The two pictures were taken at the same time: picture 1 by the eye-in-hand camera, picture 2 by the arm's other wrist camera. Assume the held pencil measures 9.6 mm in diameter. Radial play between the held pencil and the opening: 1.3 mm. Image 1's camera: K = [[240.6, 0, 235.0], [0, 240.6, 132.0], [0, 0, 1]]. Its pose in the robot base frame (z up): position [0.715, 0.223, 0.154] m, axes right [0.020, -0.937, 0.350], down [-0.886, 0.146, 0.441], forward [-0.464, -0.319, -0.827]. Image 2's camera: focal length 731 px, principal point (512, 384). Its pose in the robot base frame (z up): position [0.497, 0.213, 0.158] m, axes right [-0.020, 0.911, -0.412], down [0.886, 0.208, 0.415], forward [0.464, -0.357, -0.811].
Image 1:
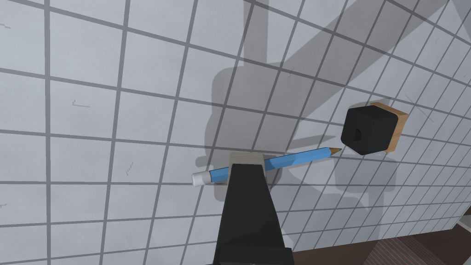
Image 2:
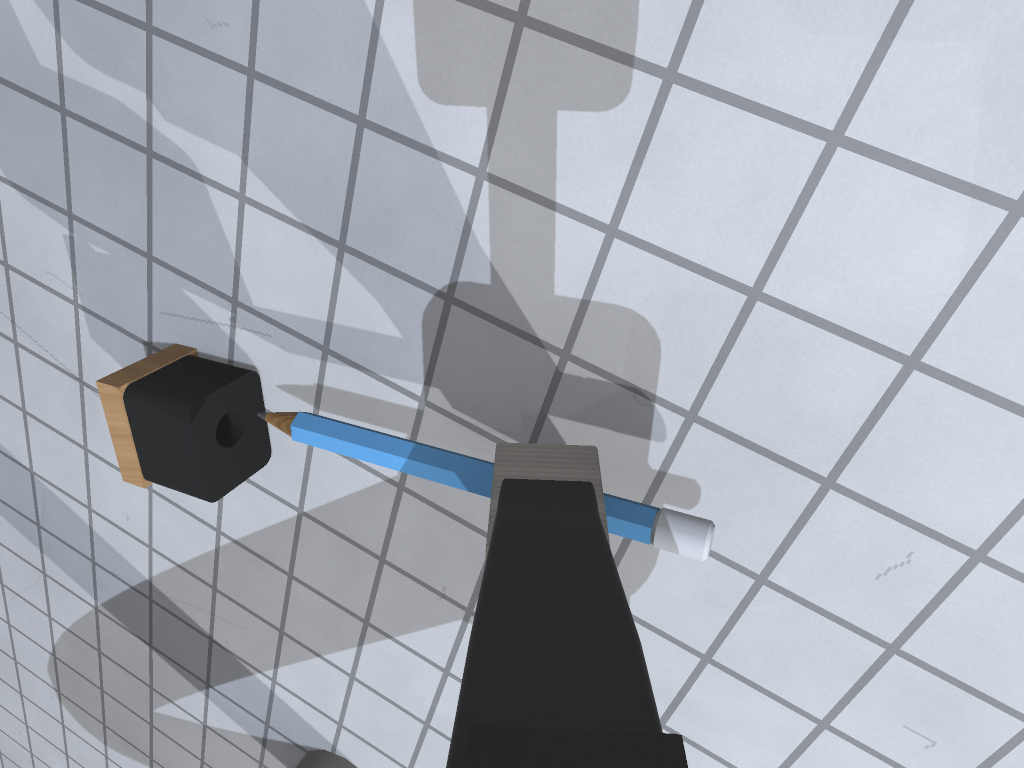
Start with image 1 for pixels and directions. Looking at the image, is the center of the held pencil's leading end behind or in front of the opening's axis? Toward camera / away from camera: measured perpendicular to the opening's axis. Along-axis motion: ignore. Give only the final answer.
Behind

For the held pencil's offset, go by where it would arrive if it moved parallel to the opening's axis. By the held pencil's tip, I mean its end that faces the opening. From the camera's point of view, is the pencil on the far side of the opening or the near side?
The far side

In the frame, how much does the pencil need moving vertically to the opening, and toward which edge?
10 mm, toward the top edge

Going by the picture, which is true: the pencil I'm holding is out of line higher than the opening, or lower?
lower

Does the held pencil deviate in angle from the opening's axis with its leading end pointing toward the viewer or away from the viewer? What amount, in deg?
0°

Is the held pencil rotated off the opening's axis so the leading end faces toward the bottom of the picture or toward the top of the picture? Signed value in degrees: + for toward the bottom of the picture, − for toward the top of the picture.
0

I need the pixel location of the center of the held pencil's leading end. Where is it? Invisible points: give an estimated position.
(341, 149)

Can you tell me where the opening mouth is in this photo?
(355, 134)

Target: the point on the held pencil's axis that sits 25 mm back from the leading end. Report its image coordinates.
(318, 153)

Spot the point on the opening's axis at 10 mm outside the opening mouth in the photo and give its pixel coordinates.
(346, 136)

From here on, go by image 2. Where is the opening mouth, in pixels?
(230, 429)

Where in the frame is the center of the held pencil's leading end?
(258, 414)

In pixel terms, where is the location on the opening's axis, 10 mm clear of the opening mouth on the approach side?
(256, 436)

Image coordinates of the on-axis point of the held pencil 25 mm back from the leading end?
(328, 433)

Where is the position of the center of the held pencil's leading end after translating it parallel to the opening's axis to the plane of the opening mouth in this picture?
(219, 403)

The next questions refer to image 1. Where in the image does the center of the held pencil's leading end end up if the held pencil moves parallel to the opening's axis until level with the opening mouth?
(354, 146)
